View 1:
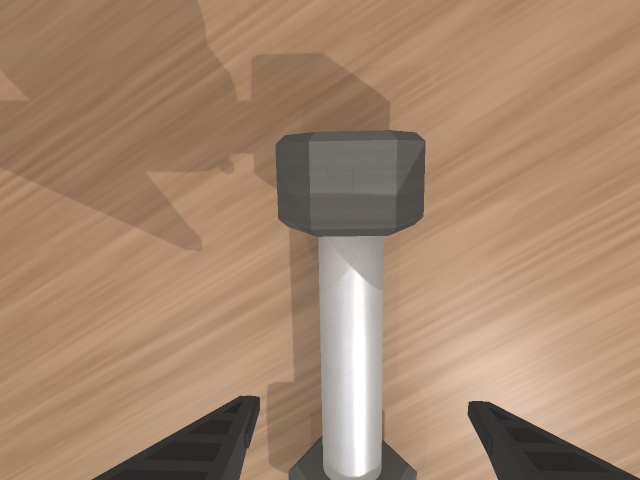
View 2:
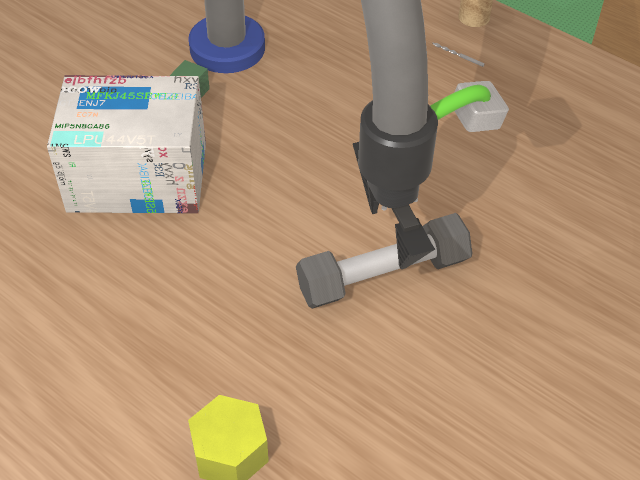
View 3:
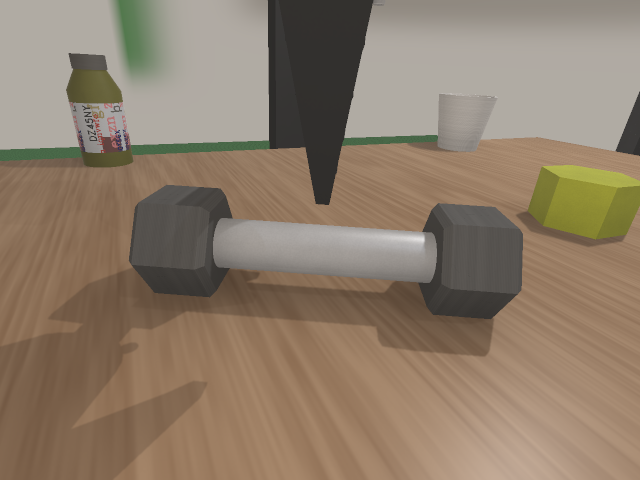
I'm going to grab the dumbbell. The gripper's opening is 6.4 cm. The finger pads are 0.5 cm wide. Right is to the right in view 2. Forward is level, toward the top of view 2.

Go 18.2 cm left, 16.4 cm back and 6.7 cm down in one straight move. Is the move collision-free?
No
